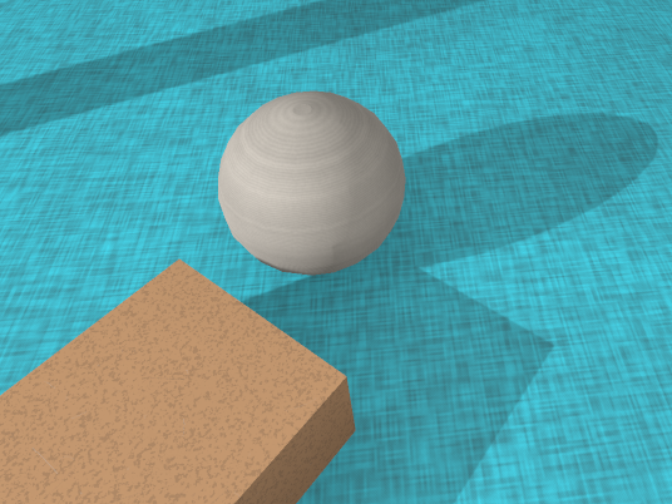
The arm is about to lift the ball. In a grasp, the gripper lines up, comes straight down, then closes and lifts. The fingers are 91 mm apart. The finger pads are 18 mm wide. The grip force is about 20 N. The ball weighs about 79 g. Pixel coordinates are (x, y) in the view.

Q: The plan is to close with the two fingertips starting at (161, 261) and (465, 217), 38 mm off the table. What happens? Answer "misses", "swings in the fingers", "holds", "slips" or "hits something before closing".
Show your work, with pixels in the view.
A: Way in: clear.
The fingers overlap it by 14 mm from their tips.
They meet a corner or a slope.
That's too steep for friction to hold.
Answer: slips
